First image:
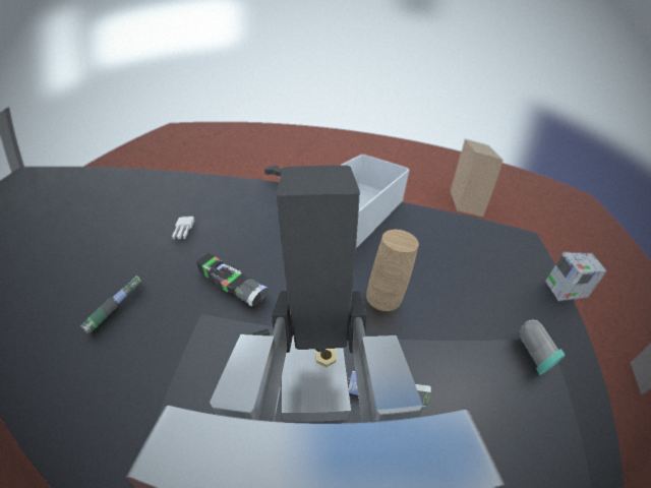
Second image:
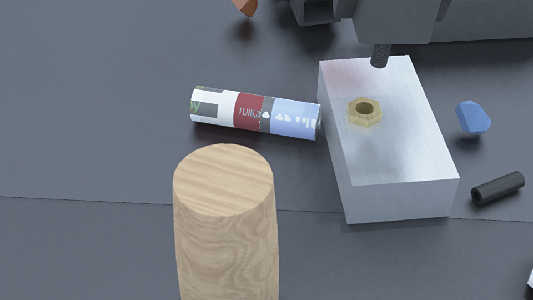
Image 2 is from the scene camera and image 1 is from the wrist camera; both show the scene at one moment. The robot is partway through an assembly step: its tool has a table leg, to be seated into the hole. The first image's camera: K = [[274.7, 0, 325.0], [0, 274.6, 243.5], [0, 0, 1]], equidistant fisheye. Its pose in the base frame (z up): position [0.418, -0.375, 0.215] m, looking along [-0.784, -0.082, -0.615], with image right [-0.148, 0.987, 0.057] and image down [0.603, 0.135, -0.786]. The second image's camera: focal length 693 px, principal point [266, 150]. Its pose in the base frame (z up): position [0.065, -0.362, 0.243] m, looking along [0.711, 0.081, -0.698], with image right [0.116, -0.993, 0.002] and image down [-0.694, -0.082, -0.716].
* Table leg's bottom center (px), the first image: [320, 347]
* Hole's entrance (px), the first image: [326, 354]
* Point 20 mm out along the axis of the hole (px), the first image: [327, 341]
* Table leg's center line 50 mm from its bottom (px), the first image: [319, 298]
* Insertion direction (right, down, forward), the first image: [-0.06, 0.79, 0.62]
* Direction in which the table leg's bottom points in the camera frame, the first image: [0.00, 0.81, 0.59]
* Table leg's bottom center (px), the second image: [378, 63]
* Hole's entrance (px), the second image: [364, 108]
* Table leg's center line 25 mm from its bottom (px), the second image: [388, 17]
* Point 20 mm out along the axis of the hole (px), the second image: [369, 74]
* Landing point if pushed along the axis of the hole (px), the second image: [373, 99]
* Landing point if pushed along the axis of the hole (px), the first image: [319, 361]
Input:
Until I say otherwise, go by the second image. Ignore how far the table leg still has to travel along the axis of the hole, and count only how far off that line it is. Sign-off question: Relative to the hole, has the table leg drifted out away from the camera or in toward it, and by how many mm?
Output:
Out away from the camera, 7 mm
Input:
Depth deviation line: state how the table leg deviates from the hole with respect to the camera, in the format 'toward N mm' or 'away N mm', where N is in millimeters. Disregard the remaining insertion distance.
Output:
away 7 mm
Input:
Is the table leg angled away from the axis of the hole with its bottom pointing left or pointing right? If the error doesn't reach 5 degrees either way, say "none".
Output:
none
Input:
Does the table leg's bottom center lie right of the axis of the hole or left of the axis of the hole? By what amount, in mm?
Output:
Right, 3 mm
